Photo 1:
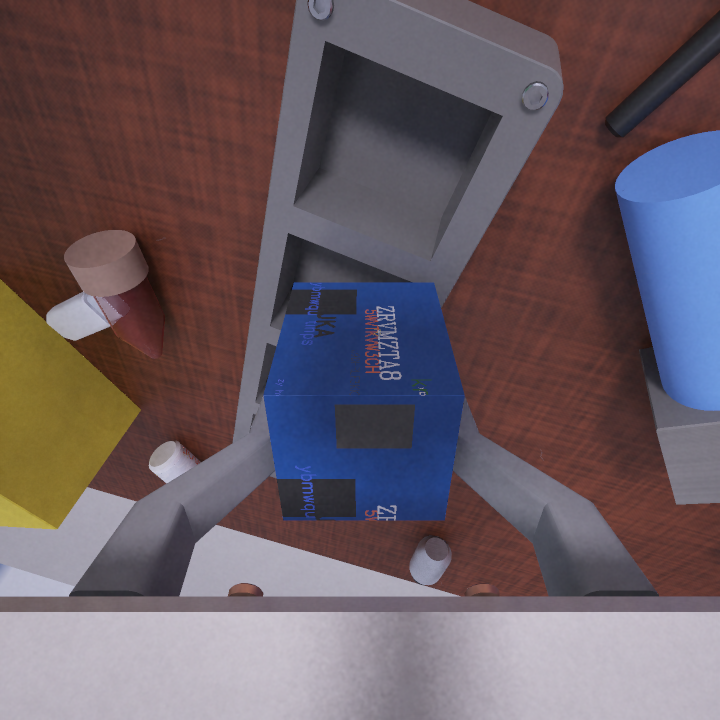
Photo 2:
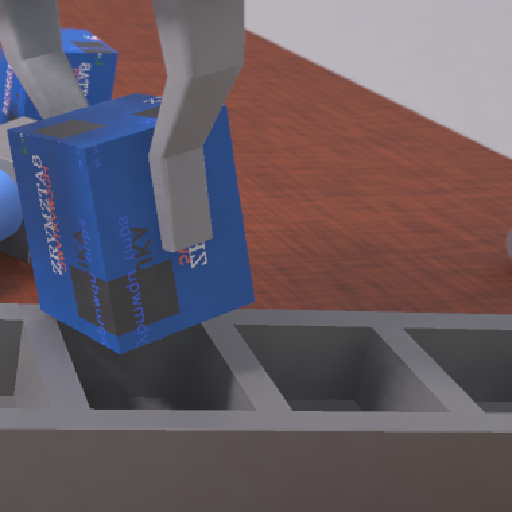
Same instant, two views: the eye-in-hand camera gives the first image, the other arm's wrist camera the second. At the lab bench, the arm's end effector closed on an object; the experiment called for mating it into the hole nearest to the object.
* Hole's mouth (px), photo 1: (337, 307)
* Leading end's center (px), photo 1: (364, 341)
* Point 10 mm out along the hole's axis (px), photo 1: (328, 327)
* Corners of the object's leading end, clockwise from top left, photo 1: (293, 282), (434, 282), (423, 391), (304, 391)
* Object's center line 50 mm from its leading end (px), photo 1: (364, 457)
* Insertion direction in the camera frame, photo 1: [0.23, -0.71, 0.66]
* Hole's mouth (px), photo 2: (150, 362)
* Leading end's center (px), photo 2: (143, 306)
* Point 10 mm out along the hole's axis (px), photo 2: (156, 329)
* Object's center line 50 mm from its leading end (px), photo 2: (113, 126)
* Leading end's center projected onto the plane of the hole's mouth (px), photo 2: (138, 338)
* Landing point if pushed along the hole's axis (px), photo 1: (371, 320)

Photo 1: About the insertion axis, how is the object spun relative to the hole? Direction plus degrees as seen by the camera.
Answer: CCW 18°

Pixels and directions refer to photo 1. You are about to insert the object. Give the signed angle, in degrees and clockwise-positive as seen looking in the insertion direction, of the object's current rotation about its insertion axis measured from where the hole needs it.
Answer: -18°

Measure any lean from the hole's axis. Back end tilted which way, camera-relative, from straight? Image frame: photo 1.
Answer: Toward the camera.
